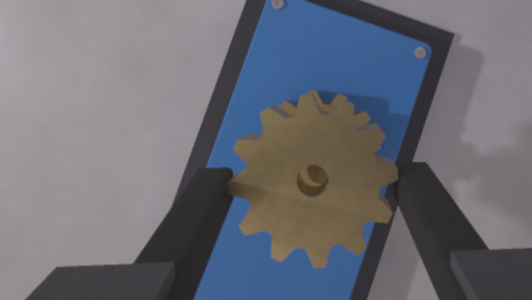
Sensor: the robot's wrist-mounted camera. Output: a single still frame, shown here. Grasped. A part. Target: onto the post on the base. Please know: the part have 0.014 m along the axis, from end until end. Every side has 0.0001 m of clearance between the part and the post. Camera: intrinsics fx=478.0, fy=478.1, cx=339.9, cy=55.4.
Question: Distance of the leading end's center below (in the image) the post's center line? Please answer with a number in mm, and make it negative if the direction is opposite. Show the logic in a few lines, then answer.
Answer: Leading end at (314, 171), post at (321, 170)
Gap along the axis ≈ 3.5 mm
Pushed straight on, it lands at (314, 169)
Its miss has a component of 0.5 px up in the image
Scale that way ≈ 2.99 px/mm
Offset = 0.5 / 2.99 = 0.2 mm
=> -0.2
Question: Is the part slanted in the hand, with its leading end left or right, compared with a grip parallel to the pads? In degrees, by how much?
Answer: Right, 3 degrees
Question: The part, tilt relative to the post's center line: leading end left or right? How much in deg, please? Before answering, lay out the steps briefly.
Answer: Leading end at (314, 171)
10 mm back along its center line: (313, 178)
If it were straight, that would be at (315, 177)
The difference has a component of 1.7 px left
At about 3.24 px/mm, that's 1.7 / 3.24 = 0.5 mm
Its back end leans asin(0.5 / 10) = 3° that way, so its leading end points right
=> Right, 3 degrees
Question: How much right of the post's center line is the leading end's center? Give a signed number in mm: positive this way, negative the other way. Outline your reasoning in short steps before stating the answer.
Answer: Leading end at (314, 171), post at (321, 170)
Gap along the axis ≈ 3.5 mm
Pushed straight on, it lands at (314, 169)
Its miss has a component of 6.4 px left
Scale that way ≈ 2.96 px/mm
Offset = 6.4 / 2.96 = 2.2 mm
=> -2.2
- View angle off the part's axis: 11 degrees
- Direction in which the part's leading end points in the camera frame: [-0.01, 0.04, 1.00]
